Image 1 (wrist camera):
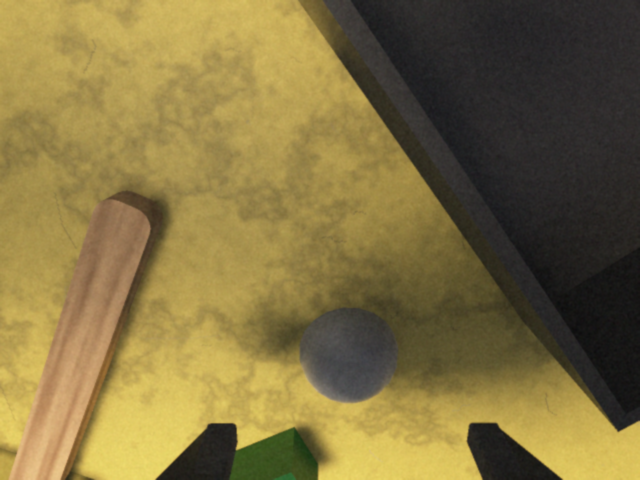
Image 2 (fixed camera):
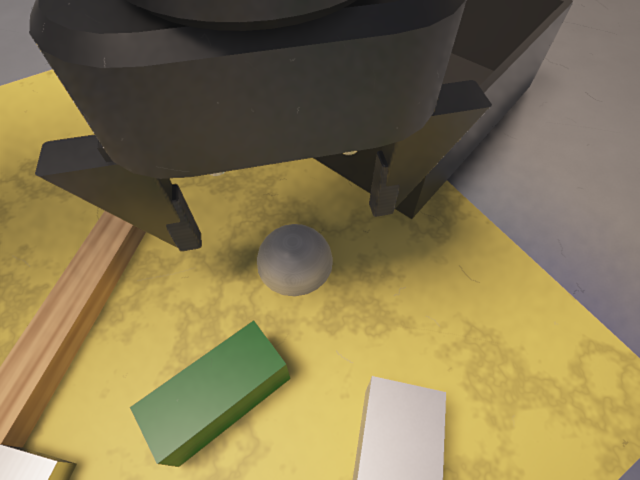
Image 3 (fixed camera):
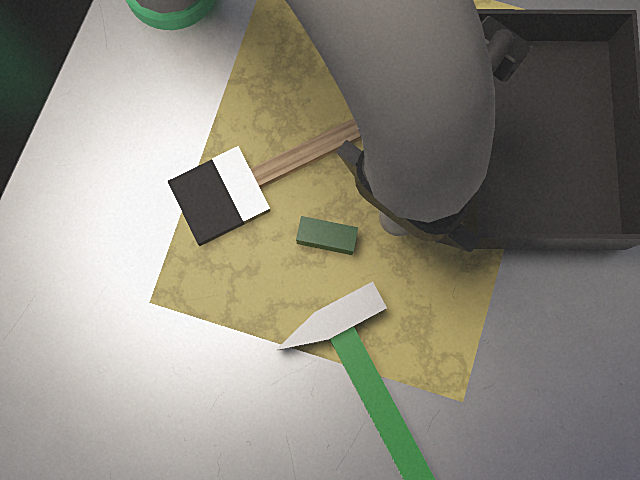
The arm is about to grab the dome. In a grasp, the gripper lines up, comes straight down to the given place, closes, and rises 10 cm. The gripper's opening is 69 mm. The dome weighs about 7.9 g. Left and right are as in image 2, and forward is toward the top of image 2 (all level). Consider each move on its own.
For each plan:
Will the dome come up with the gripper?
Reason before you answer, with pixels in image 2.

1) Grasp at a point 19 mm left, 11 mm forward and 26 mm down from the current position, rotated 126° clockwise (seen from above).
Open fingertips: [214, 297] and [286, 186]
Their height above the table: 11 mm
Way in: clear.
Between the pads: nothing. They close 3 mm to the side of it.
Answer: No

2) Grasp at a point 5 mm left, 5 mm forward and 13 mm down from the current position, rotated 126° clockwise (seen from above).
Open fingertips: [238, 299] and [312, 178]
Their height above the table: 24 mm
Way in: clear.
Between the pads: nothing. They close 6 mm short of it.
Answer: No
